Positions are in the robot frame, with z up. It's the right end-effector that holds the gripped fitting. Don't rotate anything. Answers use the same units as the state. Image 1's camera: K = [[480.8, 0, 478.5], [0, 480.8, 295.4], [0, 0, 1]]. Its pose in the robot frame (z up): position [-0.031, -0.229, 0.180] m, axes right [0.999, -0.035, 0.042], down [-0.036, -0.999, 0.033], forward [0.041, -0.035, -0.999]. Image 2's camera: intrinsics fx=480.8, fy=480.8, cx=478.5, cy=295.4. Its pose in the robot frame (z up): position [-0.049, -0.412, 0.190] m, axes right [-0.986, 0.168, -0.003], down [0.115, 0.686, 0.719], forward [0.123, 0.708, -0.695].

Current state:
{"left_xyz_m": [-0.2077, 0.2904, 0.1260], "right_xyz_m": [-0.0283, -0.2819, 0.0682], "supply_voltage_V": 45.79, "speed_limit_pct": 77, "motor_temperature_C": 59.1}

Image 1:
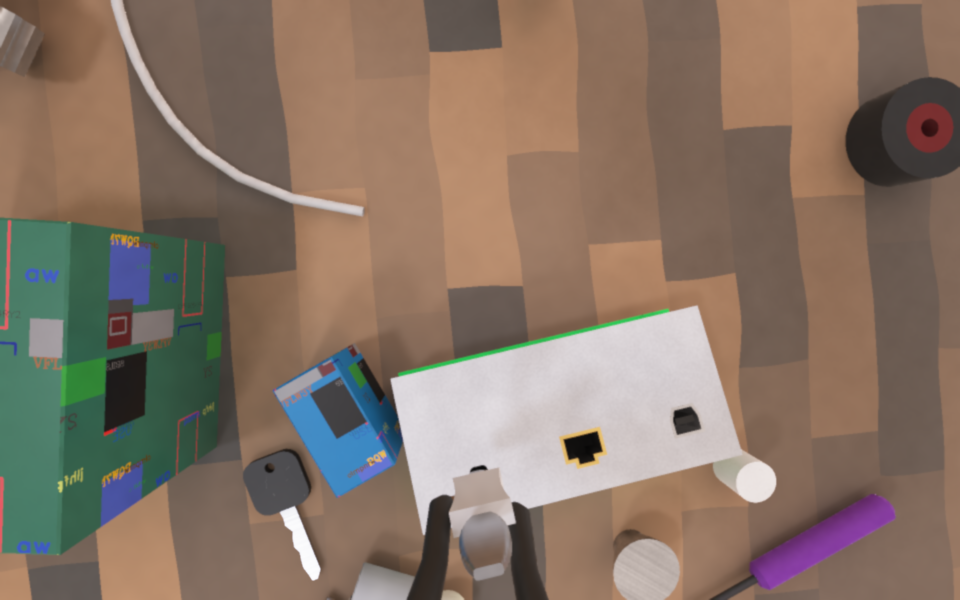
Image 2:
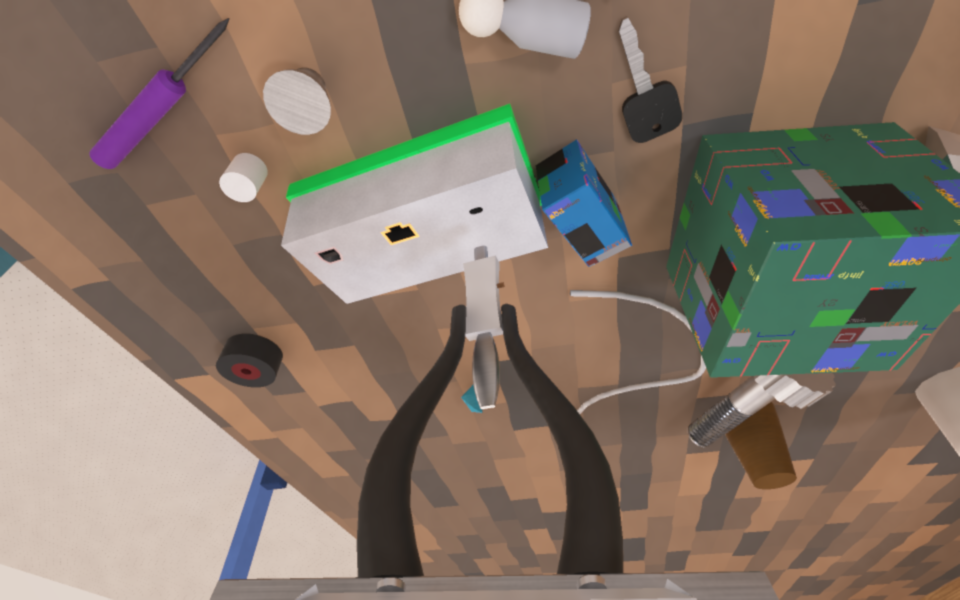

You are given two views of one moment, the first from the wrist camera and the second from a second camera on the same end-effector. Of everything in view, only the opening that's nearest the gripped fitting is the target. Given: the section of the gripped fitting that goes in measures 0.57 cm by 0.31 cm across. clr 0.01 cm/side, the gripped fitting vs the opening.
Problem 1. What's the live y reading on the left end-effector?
0.2904
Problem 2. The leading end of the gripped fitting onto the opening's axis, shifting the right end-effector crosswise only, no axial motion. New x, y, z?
[-0.0279, -0.2845, 0.0687]
